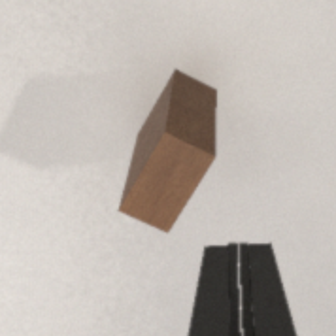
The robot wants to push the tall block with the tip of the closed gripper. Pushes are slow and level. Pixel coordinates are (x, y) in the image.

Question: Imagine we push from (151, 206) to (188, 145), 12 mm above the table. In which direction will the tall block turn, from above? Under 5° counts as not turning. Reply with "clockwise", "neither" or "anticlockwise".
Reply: anticlockwise
